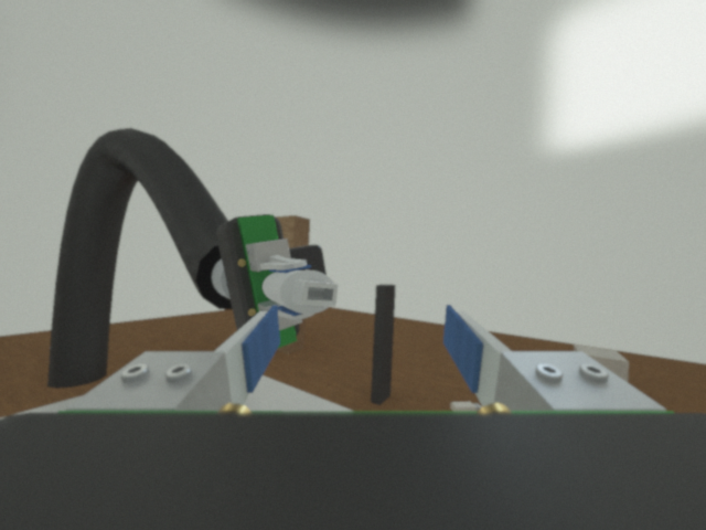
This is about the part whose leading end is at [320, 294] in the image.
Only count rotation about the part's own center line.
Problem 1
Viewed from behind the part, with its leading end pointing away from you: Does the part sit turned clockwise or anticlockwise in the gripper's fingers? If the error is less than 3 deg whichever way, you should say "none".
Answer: anticlockwise
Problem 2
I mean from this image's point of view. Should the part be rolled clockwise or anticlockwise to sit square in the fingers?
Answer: anticlockwise
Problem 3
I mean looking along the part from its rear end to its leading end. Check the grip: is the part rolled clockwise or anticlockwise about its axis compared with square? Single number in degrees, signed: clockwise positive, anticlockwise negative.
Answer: -18
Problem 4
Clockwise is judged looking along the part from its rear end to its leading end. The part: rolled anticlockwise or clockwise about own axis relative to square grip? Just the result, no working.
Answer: anticlockwise
